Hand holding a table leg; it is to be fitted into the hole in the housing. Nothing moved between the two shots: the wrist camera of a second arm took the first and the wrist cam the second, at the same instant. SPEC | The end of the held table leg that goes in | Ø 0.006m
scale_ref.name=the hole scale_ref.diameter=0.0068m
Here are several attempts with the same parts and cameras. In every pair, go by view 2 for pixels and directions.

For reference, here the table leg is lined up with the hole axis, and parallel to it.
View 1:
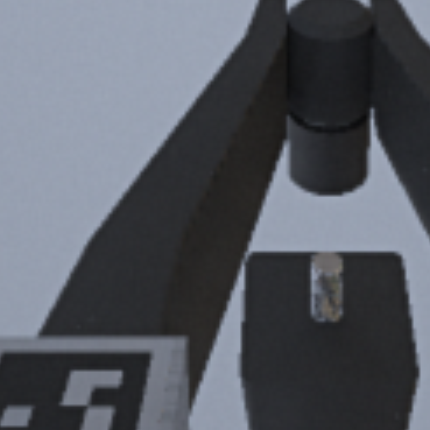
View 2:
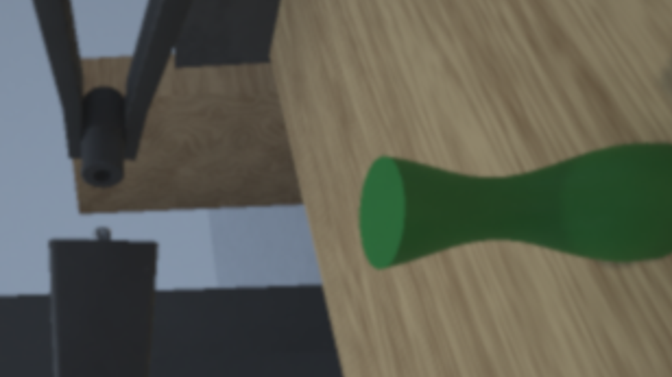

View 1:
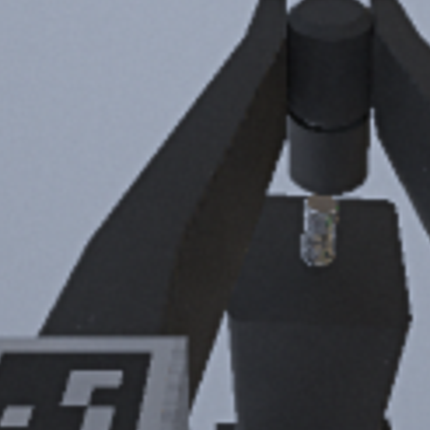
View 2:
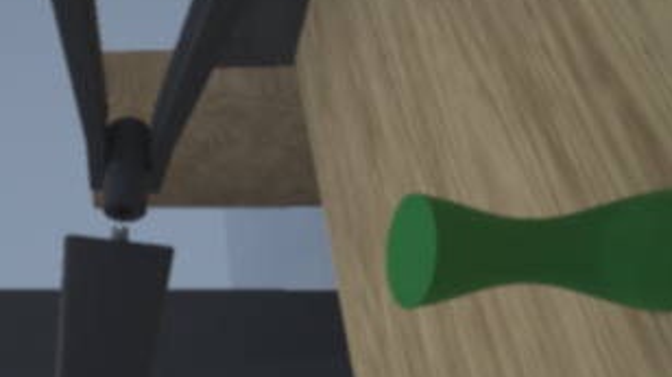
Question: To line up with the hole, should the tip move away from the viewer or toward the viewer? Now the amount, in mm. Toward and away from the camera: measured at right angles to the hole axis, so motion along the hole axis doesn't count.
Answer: Away, 0.5 mm
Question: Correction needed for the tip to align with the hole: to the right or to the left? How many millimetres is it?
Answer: Right, 1.1 mm
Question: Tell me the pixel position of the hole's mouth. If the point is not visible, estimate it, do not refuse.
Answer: (124, 211)

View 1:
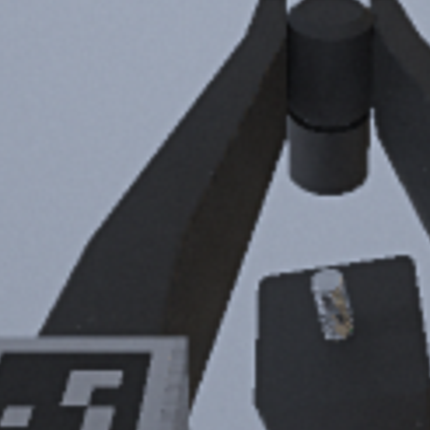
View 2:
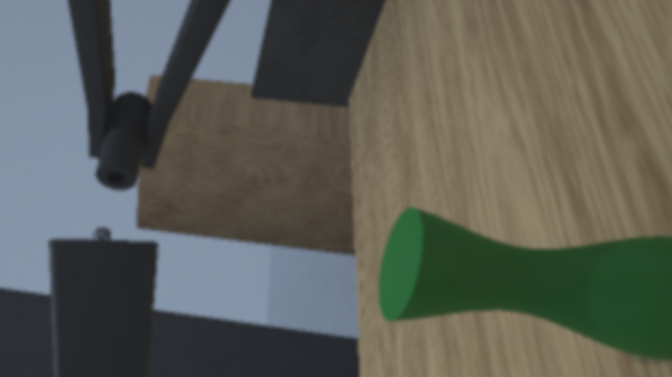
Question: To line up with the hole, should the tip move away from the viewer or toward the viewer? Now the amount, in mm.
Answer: Away, 2.6 mm
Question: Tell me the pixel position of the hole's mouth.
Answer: (115, 178)

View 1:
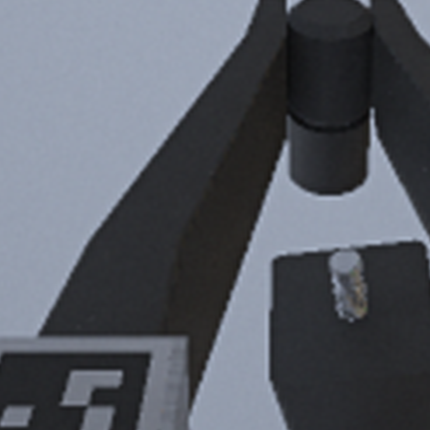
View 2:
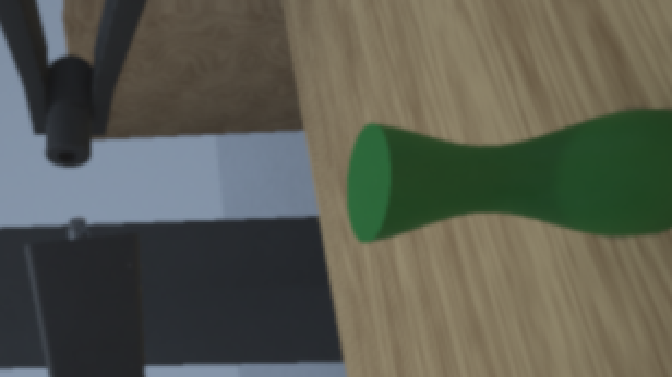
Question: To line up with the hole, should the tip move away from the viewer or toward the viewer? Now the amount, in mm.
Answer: Toward, 0.8 mm
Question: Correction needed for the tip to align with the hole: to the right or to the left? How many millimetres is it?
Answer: Left, 3.4 mm
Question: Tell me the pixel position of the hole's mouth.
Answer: (68, 156)

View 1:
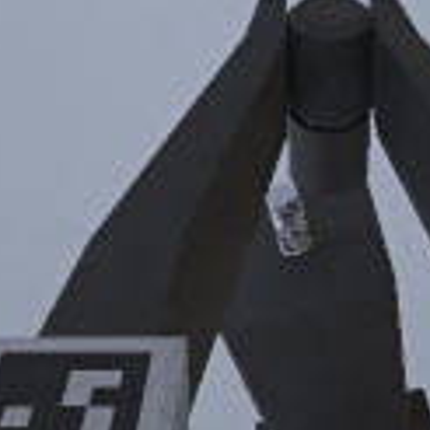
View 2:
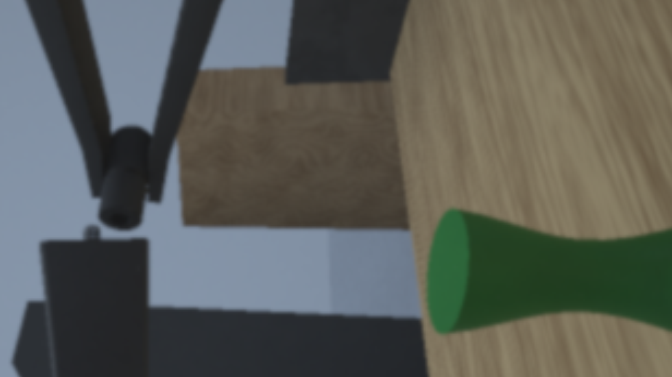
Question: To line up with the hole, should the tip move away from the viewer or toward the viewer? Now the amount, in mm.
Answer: Toward, 0.9 mm
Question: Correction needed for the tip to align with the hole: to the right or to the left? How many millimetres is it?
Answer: Right, 8.4 mm
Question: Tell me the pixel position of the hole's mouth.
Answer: (119, 219)

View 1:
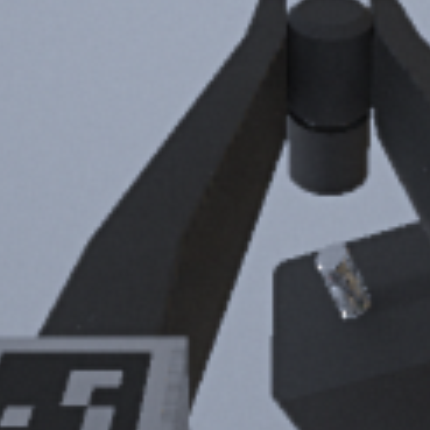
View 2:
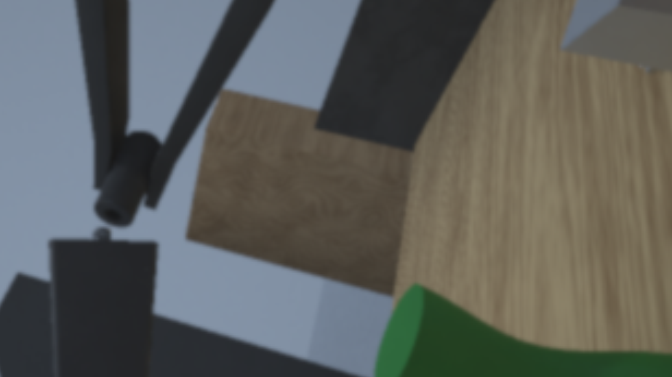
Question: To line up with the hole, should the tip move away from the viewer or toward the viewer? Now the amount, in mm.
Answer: Away, 8.1 mm
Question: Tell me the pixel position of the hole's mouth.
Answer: (112, 215)
